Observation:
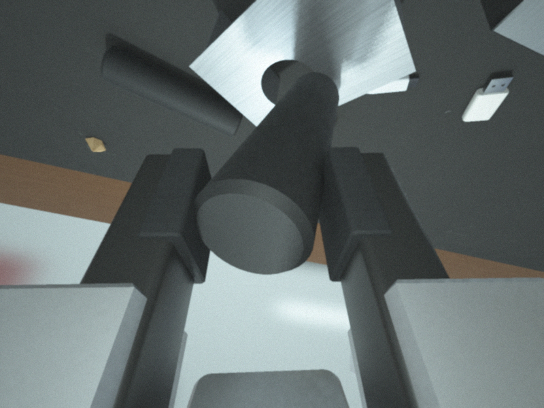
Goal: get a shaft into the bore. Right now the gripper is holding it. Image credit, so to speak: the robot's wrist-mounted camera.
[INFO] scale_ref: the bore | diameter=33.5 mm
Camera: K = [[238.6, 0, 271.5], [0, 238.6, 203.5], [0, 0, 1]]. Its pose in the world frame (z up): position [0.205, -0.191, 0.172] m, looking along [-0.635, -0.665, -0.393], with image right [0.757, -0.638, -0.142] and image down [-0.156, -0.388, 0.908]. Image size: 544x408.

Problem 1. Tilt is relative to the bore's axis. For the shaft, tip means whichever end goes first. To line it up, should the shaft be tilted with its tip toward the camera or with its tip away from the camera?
Tilt it 27.2° with its tip toward the camera.
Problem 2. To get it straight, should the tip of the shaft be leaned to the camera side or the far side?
Lean it 27.2° to the camera side.
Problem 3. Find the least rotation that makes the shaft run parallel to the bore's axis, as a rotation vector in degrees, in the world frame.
[26, -11, 0]
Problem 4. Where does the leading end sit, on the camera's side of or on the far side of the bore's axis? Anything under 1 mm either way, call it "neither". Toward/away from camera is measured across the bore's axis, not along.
Far side
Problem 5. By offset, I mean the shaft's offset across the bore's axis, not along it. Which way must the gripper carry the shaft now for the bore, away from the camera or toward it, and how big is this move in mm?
Toward the camera, 1.8 mm.
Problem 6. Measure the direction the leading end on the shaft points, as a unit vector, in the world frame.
[-0.19, -0.43, -0.88]
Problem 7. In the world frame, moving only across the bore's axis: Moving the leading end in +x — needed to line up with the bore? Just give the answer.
No
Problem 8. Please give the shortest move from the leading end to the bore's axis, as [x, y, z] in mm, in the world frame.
[-10.2, 10.8, 0.0]
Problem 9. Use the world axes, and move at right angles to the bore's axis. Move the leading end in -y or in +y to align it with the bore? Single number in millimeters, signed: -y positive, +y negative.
-10.8
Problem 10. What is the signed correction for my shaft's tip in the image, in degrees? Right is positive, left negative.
-7.7°
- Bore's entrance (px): (289, 87)
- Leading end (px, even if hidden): (313, 99)
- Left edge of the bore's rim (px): (260, 84)
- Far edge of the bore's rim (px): (287, 109)
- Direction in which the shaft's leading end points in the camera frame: [0.26, -0.60, 0.75]
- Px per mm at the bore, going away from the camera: 1.5
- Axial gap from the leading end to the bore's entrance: 5.9 mm
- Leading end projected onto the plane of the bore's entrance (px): (314, 92)
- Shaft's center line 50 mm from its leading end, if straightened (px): (306, 174)
